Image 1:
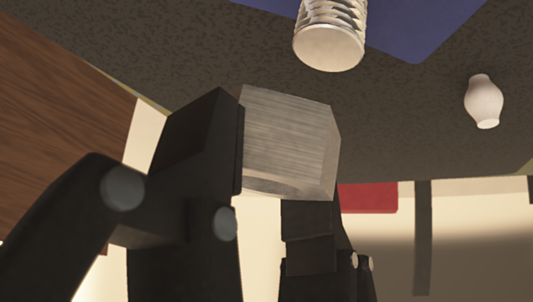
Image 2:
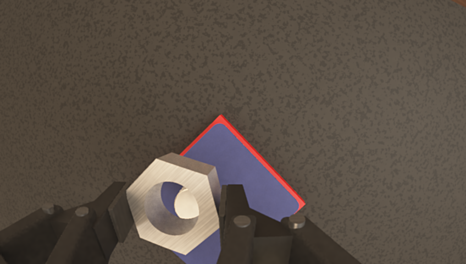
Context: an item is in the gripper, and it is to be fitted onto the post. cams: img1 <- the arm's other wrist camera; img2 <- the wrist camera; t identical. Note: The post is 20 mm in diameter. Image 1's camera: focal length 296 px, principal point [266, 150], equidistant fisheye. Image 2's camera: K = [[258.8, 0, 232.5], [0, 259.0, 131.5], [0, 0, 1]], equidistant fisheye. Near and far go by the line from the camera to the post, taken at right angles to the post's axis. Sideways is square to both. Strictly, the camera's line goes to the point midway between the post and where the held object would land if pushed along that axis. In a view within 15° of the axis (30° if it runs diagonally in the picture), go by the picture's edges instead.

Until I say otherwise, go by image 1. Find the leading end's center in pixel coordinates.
[273, 120]

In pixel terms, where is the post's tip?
[327, 51]

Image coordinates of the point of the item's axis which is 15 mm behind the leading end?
[262, 177]

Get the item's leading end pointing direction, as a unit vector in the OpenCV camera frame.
[0.19, -0.94, 0.27]

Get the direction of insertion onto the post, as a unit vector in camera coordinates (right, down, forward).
[0.23, -0.92, 0.32]

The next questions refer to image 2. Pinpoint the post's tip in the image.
[192, 206]

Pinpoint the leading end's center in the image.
[183, 195]

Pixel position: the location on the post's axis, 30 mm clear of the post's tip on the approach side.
[179, 232]

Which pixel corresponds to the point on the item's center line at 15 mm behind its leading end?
[172, 207]

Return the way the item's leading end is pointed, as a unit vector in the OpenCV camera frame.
[0.09, -0.05, 0.99]

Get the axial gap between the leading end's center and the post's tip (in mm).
20.1 mm

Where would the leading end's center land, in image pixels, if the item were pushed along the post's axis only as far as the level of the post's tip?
[192, 183]

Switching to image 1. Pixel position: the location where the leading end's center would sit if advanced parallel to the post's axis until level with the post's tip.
[289, 58]

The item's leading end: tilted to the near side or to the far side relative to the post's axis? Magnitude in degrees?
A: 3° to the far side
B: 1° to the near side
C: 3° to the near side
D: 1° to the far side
C

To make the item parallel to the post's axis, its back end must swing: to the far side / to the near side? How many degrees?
near side, 3°

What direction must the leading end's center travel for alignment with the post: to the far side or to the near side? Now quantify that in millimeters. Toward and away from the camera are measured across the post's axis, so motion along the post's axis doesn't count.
near side, 6.9 mm

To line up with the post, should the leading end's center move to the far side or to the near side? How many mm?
near side, 6.9 mm

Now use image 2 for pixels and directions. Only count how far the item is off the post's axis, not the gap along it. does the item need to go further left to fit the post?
no

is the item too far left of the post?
yes
